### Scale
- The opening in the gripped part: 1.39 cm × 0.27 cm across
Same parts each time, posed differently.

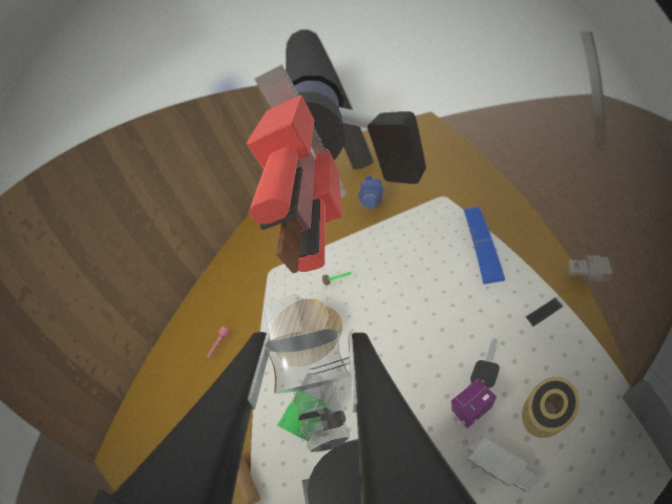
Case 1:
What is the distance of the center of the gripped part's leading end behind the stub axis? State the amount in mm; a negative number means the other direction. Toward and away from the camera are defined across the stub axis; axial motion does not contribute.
7.3

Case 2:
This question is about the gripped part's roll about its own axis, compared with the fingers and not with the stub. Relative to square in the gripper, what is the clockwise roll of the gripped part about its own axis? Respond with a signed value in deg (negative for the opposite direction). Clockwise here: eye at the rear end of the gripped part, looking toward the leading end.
-21

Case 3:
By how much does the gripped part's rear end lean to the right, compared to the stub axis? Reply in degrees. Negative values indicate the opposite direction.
16
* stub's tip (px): [287, 263]

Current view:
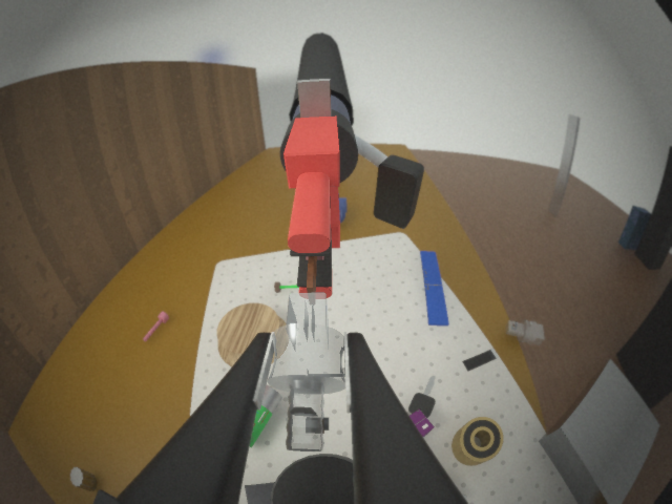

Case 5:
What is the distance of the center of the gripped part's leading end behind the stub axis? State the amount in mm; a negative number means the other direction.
0.0

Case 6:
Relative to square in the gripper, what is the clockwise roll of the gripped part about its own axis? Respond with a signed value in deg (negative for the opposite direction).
0

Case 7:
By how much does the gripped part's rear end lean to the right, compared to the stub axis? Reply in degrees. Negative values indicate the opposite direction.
0
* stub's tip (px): [311, 296]

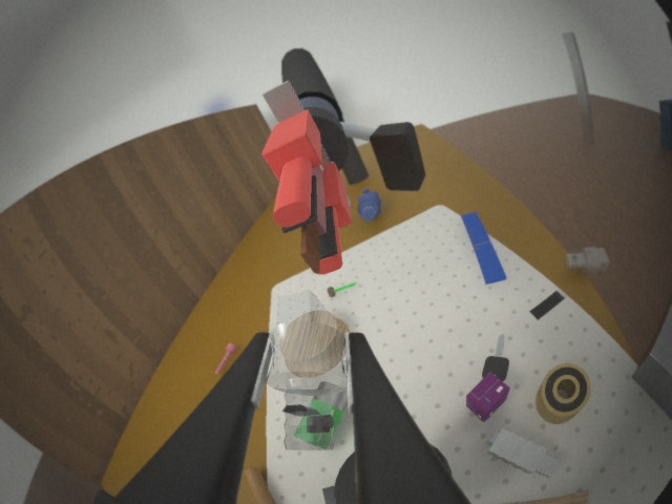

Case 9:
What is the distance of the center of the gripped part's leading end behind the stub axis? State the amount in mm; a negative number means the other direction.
7.2

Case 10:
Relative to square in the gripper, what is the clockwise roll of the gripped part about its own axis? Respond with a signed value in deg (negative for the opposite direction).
-21

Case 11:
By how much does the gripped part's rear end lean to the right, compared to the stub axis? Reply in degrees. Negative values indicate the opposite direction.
0
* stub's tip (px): [310, 263]

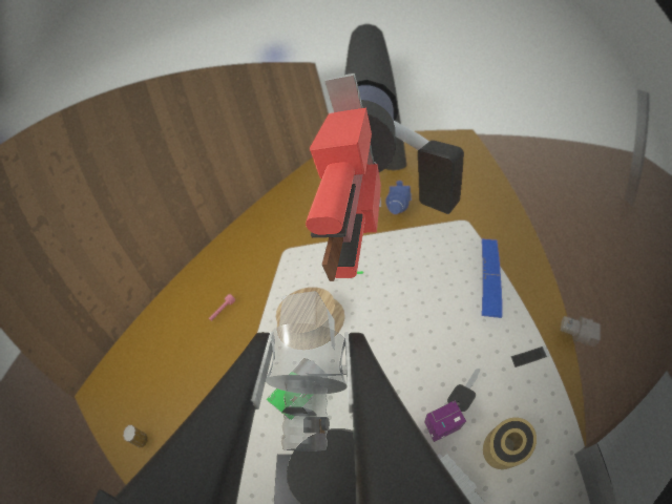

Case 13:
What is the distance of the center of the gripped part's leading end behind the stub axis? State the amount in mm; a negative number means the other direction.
-5.9

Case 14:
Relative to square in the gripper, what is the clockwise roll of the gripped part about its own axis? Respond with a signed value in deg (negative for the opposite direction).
-14

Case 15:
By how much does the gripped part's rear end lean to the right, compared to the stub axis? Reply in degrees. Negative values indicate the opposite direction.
11
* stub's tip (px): [328, 273]

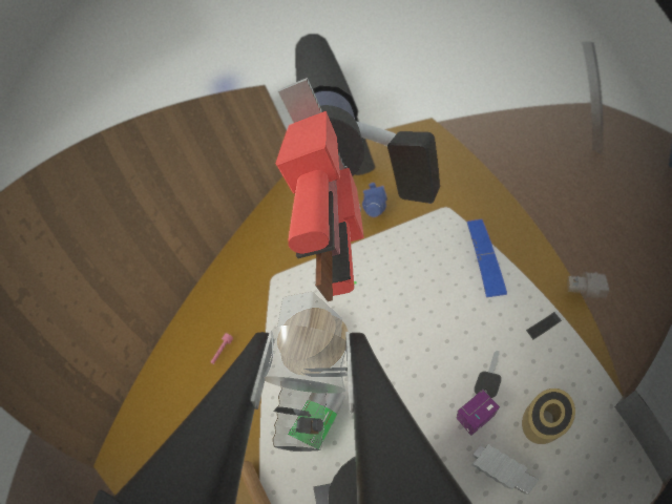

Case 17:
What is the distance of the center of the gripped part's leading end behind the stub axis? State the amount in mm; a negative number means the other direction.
-0.6

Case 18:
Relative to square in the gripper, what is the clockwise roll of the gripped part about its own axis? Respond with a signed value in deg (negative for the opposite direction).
-26

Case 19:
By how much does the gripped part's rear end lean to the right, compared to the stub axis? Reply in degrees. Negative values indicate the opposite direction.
-5
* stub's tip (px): [324, 293]

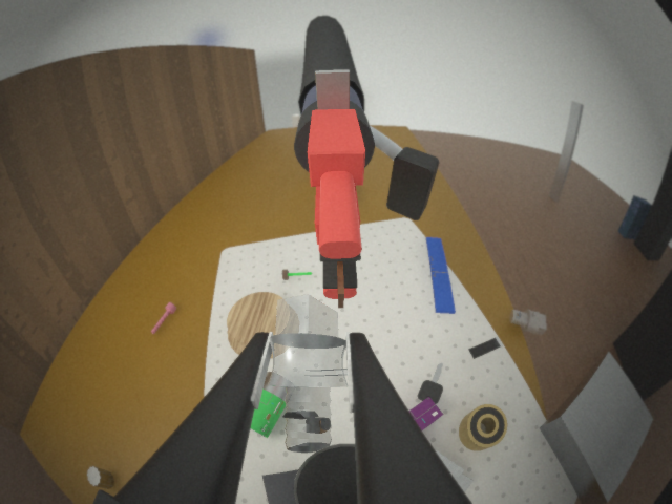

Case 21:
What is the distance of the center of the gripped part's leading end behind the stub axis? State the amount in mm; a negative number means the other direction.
-4.8

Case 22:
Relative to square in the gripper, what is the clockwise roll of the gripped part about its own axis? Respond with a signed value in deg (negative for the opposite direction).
-24

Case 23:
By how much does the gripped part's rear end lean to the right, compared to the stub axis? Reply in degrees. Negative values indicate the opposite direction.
1
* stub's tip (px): [341, 301]

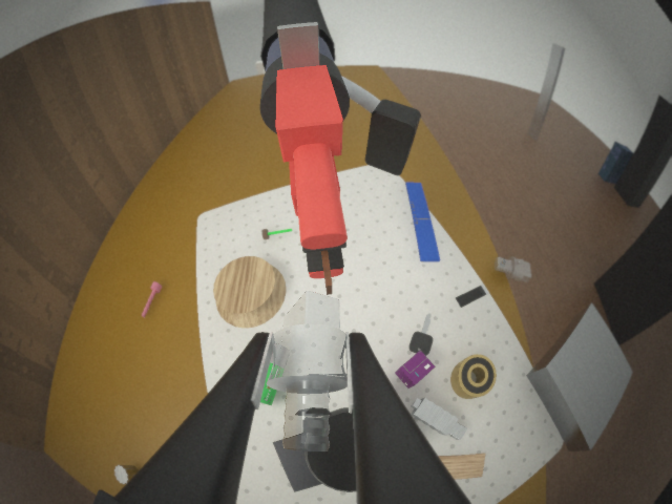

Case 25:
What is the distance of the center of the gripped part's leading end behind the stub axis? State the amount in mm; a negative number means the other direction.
1.7

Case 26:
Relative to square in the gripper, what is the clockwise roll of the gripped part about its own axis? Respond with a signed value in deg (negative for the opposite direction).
30

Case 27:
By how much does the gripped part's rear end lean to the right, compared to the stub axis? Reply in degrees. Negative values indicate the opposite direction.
-7
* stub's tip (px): [329, 290]
